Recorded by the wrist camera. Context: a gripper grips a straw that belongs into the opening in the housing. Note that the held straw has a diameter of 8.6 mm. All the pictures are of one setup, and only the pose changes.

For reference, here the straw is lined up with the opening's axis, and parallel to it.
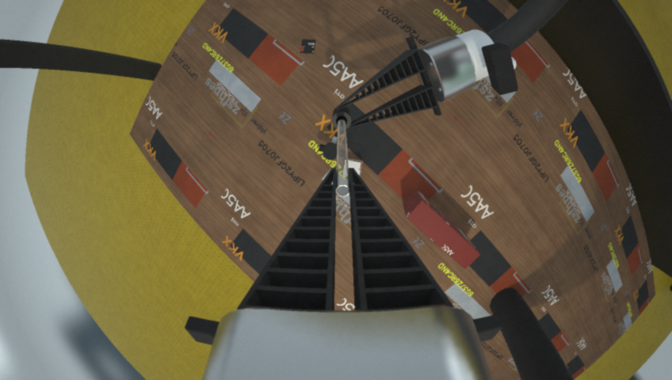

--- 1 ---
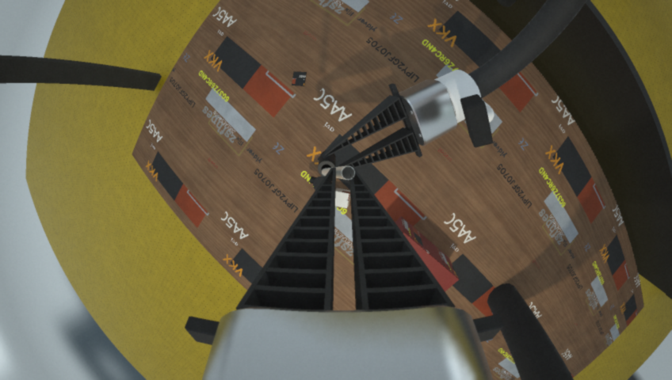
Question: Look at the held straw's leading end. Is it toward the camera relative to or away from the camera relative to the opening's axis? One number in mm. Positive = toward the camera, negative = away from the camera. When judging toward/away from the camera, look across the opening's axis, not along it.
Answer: 9.1

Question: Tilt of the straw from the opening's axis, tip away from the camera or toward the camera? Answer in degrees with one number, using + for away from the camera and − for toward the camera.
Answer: 28
